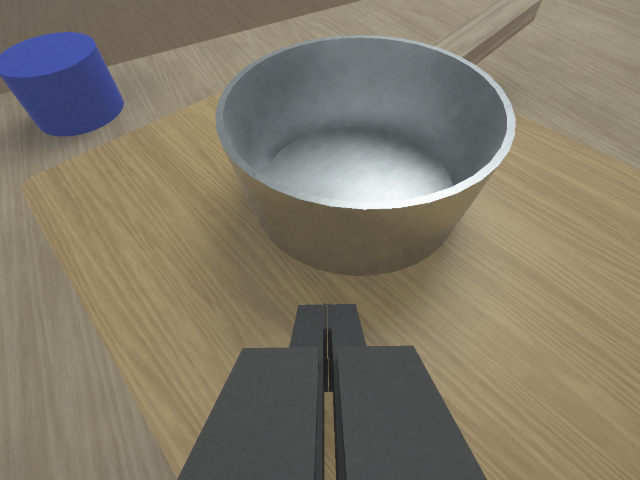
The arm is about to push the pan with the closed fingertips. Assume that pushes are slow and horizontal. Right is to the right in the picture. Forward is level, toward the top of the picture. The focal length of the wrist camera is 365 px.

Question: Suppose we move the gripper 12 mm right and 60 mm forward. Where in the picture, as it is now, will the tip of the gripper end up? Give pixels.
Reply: [351, 213]

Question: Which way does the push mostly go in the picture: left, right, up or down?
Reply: up

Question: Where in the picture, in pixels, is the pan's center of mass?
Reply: [366, 154]

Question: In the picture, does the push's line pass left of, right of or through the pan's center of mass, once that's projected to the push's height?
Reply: Through it

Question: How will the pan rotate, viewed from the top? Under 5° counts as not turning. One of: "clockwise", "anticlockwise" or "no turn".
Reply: no turn

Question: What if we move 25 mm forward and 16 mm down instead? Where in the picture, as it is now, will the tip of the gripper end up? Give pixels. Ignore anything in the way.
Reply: [327, 293]

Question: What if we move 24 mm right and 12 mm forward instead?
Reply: [385, 301]

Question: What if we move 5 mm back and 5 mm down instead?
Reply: [327, 347]
